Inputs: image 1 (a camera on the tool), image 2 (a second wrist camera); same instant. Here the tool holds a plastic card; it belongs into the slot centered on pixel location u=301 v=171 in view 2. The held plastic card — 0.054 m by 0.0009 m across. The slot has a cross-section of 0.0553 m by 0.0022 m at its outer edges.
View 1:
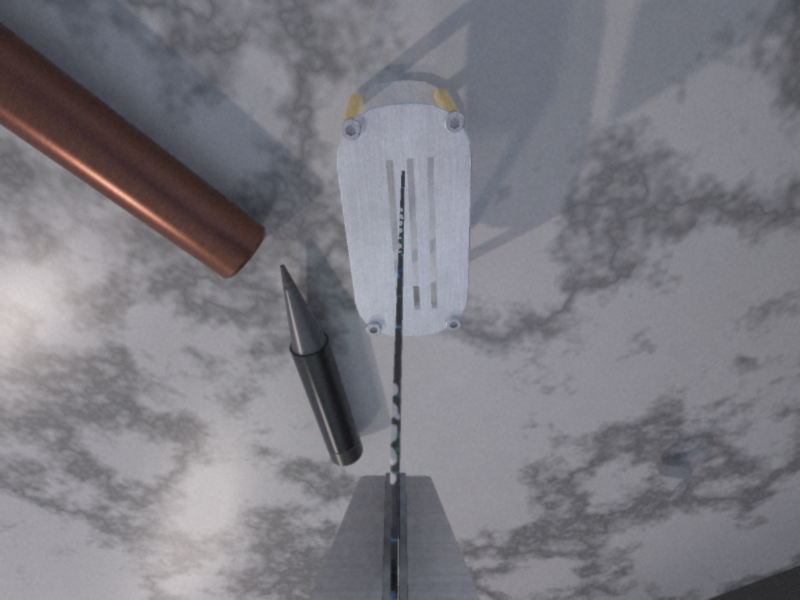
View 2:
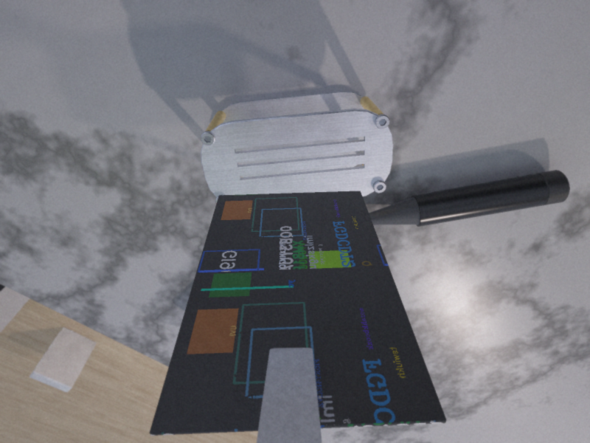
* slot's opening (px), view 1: (395, 242)
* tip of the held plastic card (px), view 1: (402, 263)
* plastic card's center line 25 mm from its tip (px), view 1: (400, 316)
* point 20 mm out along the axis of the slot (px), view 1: (397, 274)
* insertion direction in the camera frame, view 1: [-0.03, -0.57, 0.82]
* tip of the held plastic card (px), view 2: (289, 193)
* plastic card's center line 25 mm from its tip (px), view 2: (291, 232)
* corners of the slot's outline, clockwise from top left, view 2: (239, 175), (364, 163), (364, 168), (240, 180)
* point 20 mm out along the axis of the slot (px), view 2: (304, 192)
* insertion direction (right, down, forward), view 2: [-0.03, -0.52, 0.85]
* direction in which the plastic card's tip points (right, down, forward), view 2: [-0.03, -0.56, 0.83]
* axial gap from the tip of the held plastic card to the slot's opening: 23.2 mm
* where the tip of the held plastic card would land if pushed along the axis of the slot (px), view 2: (288, 169)
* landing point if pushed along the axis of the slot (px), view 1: (399, 227)

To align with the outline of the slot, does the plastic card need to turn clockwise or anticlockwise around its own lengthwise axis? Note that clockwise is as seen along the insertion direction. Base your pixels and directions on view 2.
anticlockwise

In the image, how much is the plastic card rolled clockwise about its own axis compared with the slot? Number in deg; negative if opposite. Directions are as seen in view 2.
4

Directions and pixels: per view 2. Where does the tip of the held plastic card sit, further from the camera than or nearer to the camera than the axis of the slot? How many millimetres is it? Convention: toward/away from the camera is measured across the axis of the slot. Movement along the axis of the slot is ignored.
1.6 mm nearer

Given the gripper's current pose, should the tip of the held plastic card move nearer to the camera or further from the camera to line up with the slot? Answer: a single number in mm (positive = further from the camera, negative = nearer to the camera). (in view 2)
1.6

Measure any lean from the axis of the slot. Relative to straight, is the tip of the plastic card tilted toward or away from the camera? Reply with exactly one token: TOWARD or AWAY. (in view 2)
TOWARD

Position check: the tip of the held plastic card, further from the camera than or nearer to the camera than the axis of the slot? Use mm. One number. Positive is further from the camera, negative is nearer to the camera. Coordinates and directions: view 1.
-5.6
